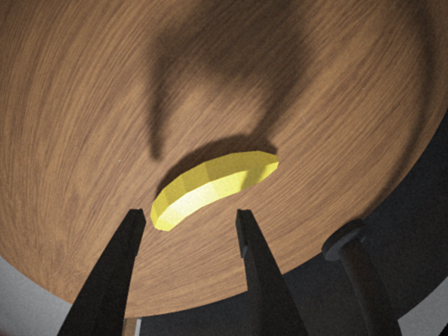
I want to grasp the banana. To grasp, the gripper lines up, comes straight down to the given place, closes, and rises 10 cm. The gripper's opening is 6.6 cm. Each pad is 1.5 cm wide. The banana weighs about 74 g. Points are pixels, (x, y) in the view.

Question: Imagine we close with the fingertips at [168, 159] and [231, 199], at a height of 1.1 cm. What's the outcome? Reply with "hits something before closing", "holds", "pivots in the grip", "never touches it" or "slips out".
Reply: holds
